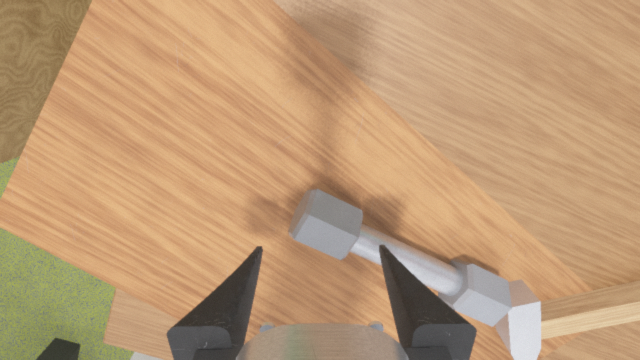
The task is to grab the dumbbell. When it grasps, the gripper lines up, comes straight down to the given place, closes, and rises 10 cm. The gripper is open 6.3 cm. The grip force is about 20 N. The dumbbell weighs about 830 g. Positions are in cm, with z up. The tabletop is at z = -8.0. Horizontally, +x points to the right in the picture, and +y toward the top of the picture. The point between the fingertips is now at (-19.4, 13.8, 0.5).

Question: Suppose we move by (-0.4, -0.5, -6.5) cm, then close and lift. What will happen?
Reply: It slips out as the fingers close.
